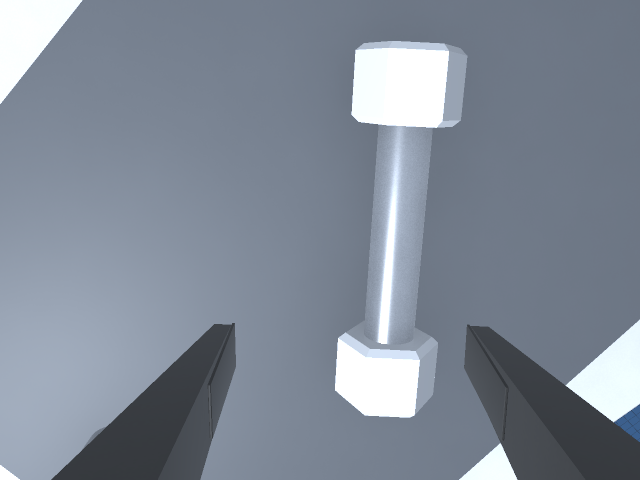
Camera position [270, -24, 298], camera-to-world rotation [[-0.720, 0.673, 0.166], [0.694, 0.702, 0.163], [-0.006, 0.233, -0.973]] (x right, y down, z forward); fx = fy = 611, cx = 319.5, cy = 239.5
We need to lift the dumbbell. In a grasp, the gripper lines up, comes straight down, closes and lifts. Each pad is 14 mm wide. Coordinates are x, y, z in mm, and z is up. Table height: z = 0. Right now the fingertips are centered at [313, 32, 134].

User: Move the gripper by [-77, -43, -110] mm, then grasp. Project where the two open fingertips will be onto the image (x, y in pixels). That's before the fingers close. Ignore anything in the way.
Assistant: [323, 59] and [477, 60]

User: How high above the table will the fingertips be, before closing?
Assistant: 24 mm

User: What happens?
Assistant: It slips out of the fingers as they lift.

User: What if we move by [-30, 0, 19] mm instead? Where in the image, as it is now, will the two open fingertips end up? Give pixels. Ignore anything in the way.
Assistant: [309, 296] and [574, 298]

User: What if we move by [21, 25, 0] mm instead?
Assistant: [244, 446] and [465, 448]

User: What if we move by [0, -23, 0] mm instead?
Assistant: [178, 290] and [412, 292]

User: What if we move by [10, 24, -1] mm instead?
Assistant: [270, 420] and [491, 422]

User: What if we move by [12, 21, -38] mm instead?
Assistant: [270, 363] and [456, 365]
